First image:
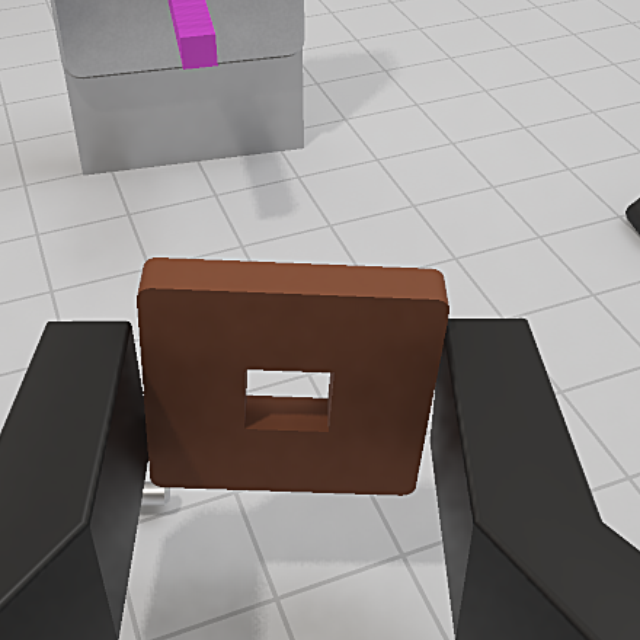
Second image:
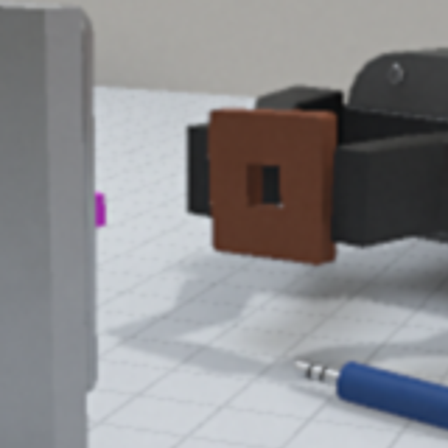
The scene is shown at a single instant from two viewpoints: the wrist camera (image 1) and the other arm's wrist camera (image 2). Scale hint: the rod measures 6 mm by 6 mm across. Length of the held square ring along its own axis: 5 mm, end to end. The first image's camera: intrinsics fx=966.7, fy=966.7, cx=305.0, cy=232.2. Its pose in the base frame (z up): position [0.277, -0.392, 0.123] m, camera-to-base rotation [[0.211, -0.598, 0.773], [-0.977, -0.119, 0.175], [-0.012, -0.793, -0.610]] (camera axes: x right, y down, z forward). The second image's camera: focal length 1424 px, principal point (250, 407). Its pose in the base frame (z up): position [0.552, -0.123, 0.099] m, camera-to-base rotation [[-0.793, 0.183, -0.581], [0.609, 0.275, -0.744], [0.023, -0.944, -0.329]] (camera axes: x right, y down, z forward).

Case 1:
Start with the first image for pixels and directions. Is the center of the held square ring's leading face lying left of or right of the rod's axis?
right
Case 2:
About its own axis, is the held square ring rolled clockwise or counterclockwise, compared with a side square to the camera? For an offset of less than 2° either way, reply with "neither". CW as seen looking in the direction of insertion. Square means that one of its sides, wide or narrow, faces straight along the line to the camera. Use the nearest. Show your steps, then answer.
Across its leading end, its midline runs from (149, 362) to (426, 373)
Square to the camera, that would run from (150, 365) to (427, 370)
So it's rolled about 1° clockwise
So: neither
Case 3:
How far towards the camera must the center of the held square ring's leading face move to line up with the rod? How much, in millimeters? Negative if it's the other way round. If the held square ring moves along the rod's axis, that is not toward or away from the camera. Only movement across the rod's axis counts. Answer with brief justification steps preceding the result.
The first image: leading end at (288, 368), rod at (199, 52)
The second image: leading end at (263, 186), rod at (91, 207)
Let g be the gap along the axis, d the offset away from the first image's camera, and s the offset to the right in the first image
s ≈ 0.8 mm
In the first image it looks 38.2 mm out along the axis: 0.45 g + 0.89 d = 38.2
In the second image it looks 38.2 mm out along the axis: 0.59 g - 0.38 d - 0.71 s = 38.2
Solving: g = 70.4 mm, d = 7.3 mm
So: +7.3
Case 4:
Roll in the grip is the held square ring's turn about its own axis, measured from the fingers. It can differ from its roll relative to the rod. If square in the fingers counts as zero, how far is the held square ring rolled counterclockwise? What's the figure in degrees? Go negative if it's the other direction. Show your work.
Across its leading end, its midline runs from (149, 362) to (426, 373)
Square in the fingers, that would run from (150, 368) to (427, 367)
So it's rolled about 4° clockwise
So: -4
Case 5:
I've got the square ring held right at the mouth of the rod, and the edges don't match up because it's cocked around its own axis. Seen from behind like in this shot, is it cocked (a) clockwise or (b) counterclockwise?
a
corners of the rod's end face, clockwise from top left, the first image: (180, 37), (215, 34), (217, 65), (183, 69)
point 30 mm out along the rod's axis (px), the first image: (223, 144)
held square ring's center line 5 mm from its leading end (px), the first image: (288, 399)
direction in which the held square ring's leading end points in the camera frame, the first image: [0.00, -0.61, 0.79]
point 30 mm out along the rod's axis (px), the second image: (178, 183)
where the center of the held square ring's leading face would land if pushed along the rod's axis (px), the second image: (83, 243)
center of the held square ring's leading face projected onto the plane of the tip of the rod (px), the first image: (213, 86)
